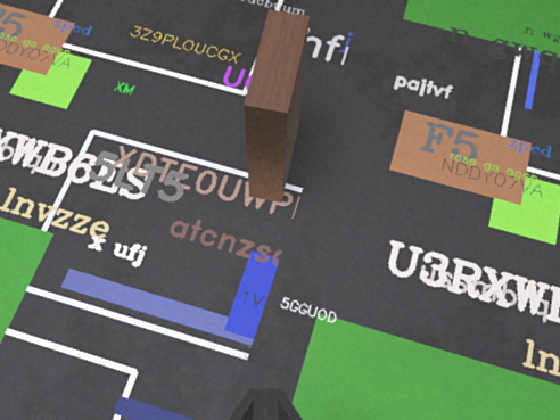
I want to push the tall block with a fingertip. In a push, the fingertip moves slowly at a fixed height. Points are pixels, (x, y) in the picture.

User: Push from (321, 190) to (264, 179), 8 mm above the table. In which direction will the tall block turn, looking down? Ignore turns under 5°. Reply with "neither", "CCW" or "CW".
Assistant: CW
